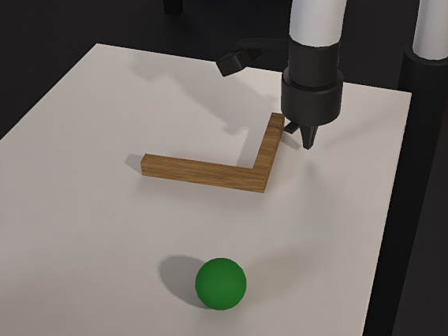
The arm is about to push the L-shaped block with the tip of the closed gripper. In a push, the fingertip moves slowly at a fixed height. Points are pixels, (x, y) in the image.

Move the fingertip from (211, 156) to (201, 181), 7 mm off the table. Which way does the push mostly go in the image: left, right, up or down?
down

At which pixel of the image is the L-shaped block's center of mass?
(232, 161)

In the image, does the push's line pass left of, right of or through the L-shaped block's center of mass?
Left of it

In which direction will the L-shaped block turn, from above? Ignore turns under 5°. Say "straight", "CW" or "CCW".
CCW
